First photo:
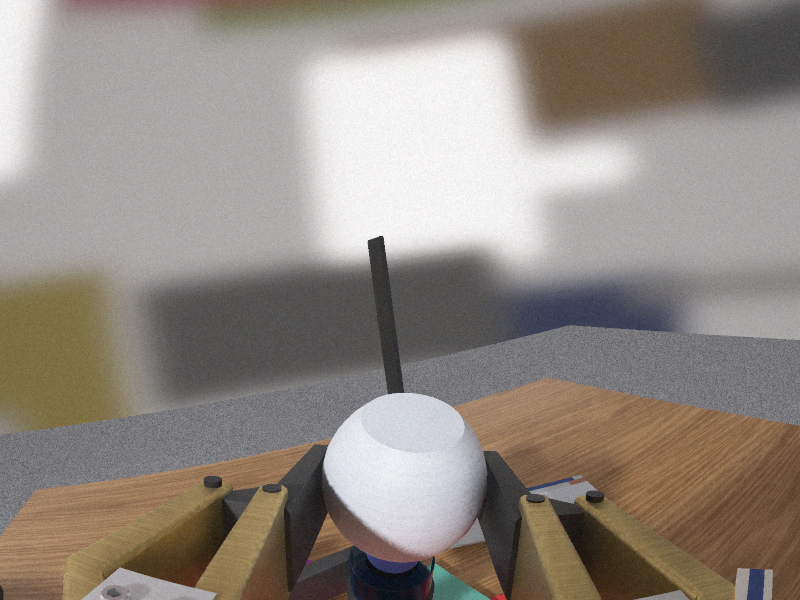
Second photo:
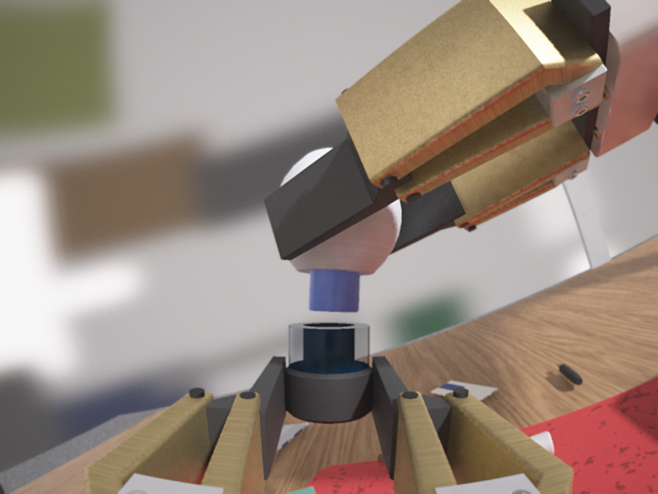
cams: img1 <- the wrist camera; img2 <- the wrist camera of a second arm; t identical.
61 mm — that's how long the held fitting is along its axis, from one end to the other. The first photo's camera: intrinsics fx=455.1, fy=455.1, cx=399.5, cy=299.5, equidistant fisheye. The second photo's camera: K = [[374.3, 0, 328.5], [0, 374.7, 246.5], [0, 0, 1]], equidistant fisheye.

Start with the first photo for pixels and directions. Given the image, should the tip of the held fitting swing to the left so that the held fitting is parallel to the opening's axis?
No
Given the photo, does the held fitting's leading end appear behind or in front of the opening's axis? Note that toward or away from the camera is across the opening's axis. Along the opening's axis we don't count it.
In front
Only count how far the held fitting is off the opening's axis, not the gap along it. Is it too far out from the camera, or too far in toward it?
Too far in toward the camera, 2 mm.
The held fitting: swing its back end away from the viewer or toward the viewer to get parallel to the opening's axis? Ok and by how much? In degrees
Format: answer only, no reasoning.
1 degree away
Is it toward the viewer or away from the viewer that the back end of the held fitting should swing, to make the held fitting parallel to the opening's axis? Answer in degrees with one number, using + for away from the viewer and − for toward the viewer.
1
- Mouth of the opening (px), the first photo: (392, 557)
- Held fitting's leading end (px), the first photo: (392, 553)
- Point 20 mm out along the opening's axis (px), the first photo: (394, 523)
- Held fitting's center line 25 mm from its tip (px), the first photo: (399, 508)
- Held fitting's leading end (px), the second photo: (333, 311)
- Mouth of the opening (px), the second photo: (329, 324)
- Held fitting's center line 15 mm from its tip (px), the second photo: (335, 273)
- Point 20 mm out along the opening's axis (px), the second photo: (329, 274)
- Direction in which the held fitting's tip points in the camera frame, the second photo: [-0.04, 0.99, -0.16]
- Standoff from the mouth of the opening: 5 mm
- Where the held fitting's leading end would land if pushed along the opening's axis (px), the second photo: (333, 325)
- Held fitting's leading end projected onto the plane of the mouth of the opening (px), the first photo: (392, 561)
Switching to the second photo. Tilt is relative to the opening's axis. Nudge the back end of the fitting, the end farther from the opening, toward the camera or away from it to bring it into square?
Toward the camera
